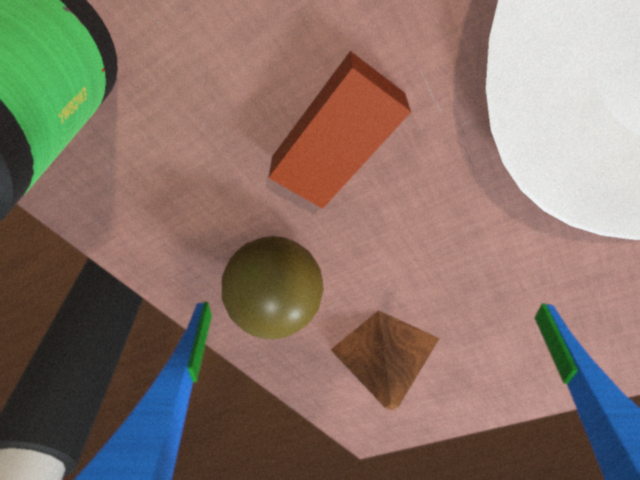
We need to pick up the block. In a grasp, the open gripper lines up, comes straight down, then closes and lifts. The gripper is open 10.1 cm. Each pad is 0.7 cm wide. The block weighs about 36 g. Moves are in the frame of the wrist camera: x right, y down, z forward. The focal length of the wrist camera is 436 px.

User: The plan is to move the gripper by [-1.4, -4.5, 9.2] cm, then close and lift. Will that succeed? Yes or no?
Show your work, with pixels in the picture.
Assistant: Open fingertips: [228, 193] and [422, 194]
Their height above the table: 0.9 cm
Way in: clear.
The fingers overlap it by 1.1 cm from their tips.
They meet a corner or a slope.
That's too steep for friction to hold.
Answer: No
